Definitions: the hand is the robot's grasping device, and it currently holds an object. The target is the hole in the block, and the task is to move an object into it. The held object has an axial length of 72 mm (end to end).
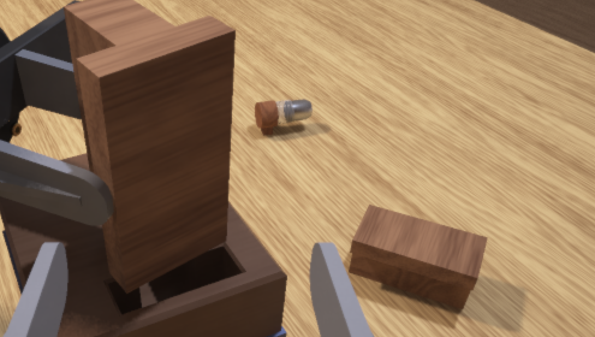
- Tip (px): (146, 232)
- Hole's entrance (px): (159, 249)
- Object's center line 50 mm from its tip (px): (134, 99)
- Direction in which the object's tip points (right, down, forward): [0.01, 0.73, 0.69]
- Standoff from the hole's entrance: 8 mm
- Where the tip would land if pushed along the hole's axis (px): (148, 249)
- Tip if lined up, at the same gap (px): (158, 232)

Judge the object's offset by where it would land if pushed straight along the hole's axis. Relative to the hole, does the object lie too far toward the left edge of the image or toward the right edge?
It lies too far toward the left edge.

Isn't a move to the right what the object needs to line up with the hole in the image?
Yes

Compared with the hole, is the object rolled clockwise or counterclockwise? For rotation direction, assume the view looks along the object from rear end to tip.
Counterclockwise

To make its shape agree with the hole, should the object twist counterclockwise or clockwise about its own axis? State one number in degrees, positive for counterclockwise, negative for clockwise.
-12

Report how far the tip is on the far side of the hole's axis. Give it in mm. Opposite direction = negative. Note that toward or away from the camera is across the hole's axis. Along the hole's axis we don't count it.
1

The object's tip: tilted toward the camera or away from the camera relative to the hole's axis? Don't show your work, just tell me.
Away

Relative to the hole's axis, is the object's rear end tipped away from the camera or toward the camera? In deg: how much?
Toward, 2°
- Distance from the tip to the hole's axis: 4 mm
